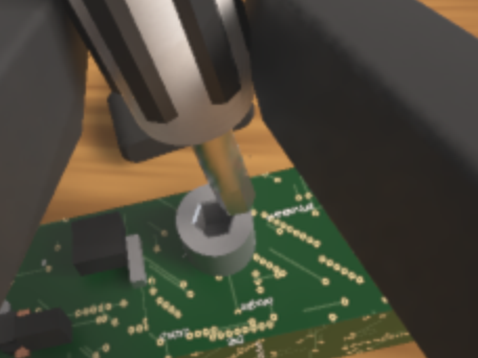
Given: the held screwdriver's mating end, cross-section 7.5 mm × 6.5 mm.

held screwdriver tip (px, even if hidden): (236, 199)
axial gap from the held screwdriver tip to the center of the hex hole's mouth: 9 mm
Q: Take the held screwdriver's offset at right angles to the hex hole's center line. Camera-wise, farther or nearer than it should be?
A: Nearer
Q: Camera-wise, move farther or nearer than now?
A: Farther
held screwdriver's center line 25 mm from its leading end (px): (207, 127)
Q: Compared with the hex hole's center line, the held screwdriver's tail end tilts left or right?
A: left
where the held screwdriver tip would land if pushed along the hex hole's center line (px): (240, 221)
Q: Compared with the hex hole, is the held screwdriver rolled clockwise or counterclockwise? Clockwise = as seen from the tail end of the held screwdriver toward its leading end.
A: clockwise
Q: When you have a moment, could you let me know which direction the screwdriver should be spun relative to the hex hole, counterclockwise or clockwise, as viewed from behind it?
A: Counterclockwise
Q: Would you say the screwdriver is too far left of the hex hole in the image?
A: No
